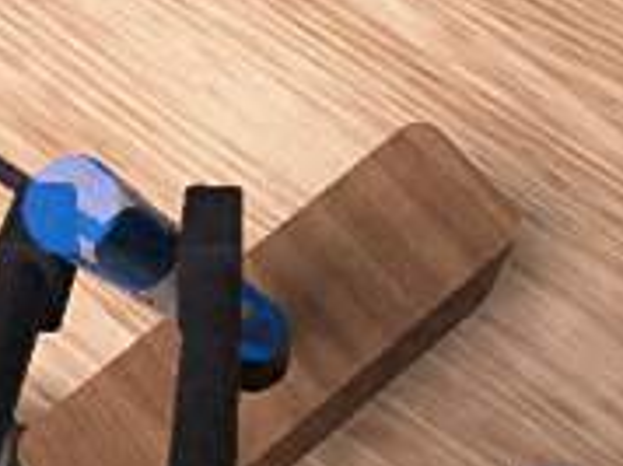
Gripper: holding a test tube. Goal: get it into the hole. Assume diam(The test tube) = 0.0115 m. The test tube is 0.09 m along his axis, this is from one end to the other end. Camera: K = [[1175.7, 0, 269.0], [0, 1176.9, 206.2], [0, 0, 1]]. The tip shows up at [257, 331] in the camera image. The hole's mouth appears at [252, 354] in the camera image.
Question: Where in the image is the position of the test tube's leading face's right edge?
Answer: [285, 330]
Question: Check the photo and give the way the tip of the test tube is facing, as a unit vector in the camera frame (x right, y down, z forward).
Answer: [0.22, 0.26, 0.94]
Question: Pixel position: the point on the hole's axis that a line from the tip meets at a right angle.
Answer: [251, 351]
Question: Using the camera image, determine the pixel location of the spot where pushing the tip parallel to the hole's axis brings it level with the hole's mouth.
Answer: [258, 334]
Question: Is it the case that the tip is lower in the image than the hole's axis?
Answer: no
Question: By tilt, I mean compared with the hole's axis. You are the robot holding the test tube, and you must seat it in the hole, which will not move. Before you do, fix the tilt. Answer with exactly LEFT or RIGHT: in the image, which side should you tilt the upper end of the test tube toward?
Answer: RIGHT
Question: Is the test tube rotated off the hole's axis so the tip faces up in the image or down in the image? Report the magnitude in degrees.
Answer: 4.6 degrees up
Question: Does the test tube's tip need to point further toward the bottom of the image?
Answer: Yes
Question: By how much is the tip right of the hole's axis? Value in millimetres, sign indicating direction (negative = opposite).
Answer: 1
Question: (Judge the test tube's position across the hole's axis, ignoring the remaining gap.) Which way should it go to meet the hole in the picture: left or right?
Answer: Left
